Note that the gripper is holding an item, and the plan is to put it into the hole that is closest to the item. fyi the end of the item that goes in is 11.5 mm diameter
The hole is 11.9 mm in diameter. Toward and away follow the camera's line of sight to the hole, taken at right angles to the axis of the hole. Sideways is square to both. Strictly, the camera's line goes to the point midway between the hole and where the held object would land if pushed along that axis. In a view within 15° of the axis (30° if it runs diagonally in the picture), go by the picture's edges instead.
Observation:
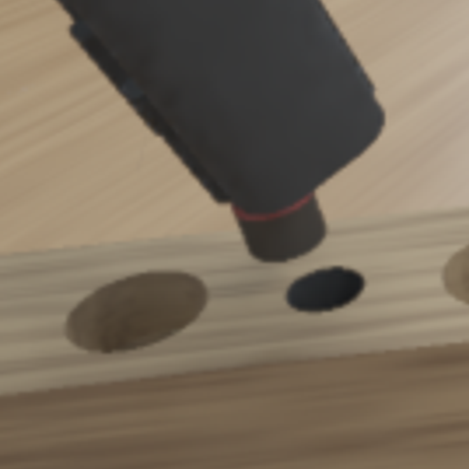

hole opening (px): [325, 289]
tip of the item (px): [288, 240]
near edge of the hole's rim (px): [331, 310]
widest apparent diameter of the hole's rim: 82 px
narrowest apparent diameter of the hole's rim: 43 px
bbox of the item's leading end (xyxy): [251, 219, 326, 263]
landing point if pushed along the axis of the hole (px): [302, 294]
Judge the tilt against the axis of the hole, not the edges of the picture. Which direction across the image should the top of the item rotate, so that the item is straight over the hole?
Right
